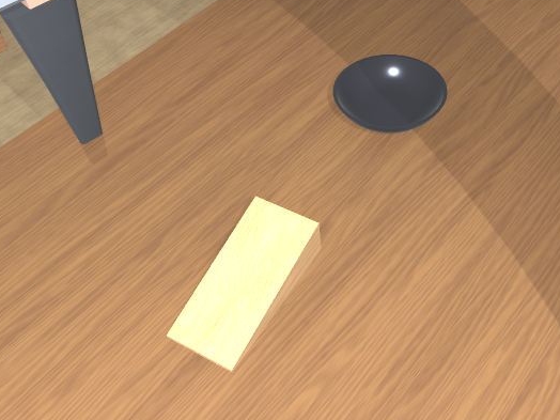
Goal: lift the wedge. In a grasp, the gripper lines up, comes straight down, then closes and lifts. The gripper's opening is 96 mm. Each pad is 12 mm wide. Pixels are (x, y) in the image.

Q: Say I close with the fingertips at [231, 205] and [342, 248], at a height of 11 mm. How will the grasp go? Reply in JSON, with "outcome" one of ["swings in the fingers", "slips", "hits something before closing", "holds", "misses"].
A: {"outcome": "holds"}
